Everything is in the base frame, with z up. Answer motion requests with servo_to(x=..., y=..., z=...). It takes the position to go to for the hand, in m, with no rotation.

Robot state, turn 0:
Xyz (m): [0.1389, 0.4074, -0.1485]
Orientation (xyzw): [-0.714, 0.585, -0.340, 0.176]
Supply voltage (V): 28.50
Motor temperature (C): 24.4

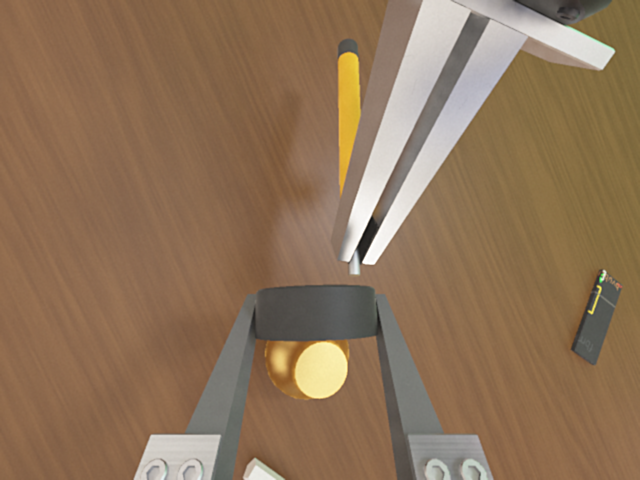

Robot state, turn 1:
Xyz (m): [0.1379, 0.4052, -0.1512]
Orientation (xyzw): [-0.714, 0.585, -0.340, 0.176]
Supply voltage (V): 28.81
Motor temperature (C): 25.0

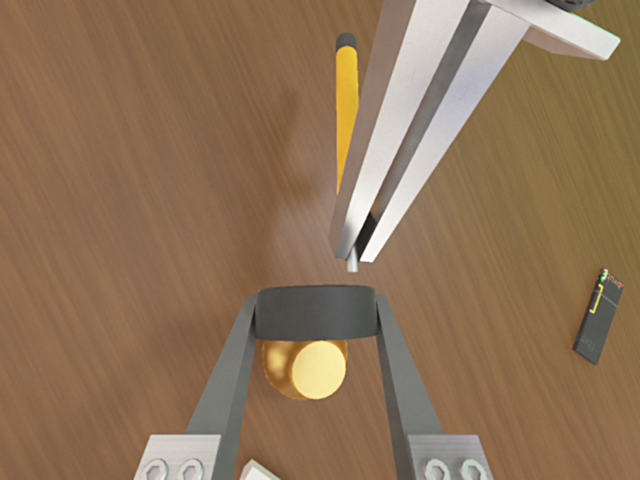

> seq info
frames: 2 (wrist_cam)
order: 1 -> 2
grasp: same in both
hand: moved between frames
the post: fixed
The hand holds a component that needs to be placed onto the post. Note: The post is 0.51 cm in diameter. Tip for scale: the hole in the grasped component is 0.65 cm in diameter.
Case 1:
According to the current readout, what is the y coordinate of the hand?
0.4052

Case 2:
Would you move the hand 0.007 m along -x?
servo_to(x=0.1309, y=0.4052, z=-0.1512)
